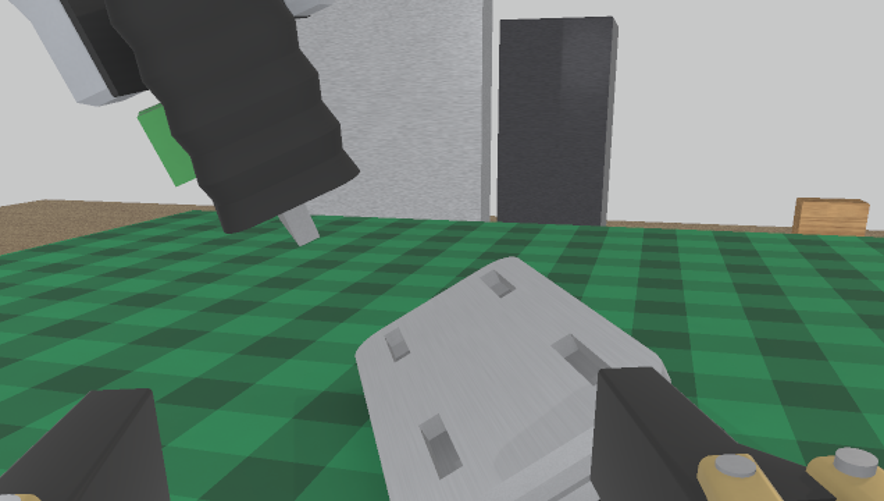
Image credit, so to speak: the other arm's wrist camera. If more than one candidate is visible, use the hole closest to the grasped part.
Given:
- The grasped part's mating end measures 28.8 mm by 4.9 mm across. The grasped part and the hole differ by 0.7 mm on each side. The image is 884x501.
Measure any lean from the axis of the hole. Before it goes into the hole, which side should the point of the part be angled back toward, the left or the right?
It should be angled back toward the right.

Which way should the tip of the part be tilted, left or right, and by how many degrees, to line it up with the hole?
Right, 7 degrees

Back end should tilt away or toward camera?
away

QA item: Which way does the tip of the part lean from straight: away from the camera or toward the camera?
The tip leans 7° away from the camera.

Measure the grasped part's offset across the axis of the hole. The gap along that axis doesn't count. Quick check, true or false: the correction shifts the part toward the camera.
True
